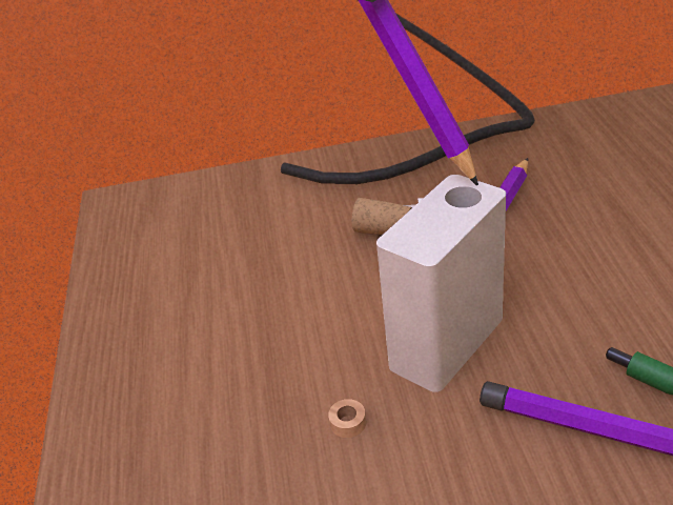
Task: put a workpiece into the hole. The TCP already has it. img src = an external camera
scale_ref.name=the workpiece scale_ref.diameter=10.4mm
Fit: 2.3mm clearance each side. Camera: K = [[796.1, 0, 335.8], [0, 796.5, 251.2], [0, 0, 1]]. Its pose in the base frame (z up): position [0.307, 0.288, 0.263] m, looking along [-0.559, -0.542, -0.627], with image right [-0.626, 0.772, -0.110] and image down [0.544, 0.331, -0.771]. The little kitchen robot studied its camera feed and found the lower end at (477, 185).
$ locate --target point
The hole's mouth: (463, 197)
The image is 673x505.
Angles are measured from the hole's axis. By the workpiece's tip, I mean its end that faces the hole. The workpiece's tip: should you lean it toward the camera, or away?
away

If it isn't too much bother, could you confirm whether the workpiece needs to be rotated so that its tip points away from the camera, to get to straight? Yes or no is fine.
Yes

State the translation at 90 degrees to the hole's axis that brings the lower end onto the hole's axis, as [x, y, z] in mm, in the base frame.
[9.6, -0.9, 0.0]

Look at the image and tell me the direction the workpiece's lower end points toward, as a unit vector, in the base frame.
[-0.03, 0.53, -0.85]

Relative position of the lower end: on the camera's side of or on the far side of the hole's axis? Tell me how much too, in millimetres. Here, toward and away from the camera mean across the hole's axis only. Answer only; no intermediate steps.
Far side, 7.7 mm

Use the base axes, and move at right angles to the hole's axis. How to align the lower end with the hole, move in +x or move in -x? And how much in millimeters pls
+x, 9.6 mm

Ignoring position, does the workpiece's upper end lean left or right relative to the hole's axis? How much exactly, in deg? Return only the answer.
Left, 28°

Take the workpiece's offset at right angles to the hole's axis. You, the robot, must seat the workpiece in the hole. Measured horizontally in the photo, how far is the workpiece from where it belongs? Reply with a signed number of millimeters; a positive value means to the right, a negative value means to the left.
+5.8 mm

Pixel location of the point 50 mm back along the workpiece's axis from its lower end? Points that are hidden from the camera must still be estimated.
(417, 79)

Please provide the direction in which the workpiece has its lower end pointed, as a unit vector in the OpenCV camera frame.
[0.52, 0.82, 0.26]

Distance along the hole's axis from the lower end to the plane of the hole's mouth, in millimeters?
0.4 mm

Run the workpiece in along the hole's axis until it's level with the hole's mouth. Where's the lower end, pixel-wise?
(477, 185)

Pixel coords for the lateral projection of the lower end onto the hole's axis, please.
(463, 196)
